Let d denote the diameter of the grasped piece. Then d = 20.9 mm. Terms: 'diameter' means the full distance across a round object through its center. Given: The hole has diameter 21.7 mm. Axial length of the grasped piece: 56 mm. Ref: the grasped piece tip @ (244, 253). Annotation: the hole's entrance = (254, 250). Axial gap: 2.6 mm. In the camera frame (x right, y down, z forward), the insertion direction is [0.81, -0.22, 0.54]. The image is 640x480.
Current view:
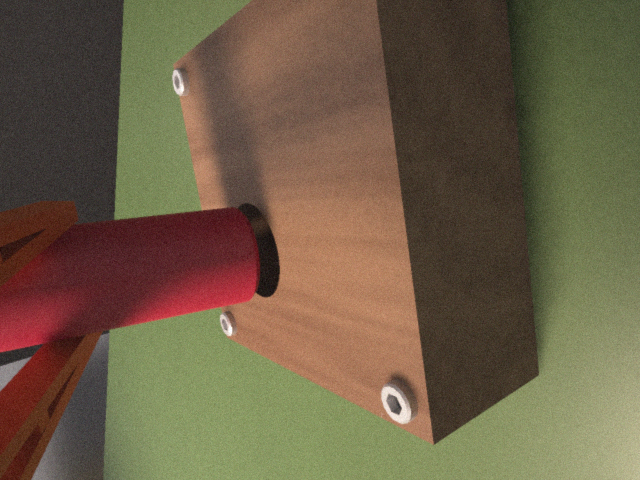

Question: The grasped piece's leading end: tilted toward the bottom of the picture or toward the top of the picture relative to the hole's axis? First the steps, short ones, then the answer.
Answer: Leading end at (244, 253)
30 mm back along its center line: (95, 276)
If it were straight, that would be at (100, 291)
The difference has a component of 15.2 px toward the top of the picture
At about 5.29 px/mm, that's 15.2 / 5.29 = 2.9 mm
Its rear end leans asin(2.9 / 30) = 6° that way, so its leading end points toward the bottom of the picture
Final answer: Down
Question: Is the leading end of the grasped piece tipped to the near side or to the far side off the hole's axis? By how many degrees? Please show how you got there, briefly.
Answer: If it were straight, the grasped piece would be seen about 66° from end-on
It's seen about 72° from end-on
Its rear end leans 72 - 66 = 6° to the far side, so its leading end points to the near side
Final answer: 6° to the near side
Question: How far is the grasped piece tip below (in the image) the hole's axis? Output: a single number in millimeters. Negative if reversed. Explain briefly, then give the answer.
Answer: Leading end at (244, 253), hole at (254, 250)
Gap along the axis ≈ 2.6 mm
Pushed straight in, it lands at (254, 250)
Its miss has a component of 0.2 px toward the bottom of the picture
Scale that way ≈ 4.47 px/mm
Offset = 0.2 / 4.47 = 0.0 mm
Final answer: 0.0
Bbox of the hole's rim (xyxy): [232, 203, 279, 297]
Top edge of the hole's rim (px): (242, 203)
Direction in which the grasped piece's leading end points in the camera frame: [0.88, -0.14, 0.46]
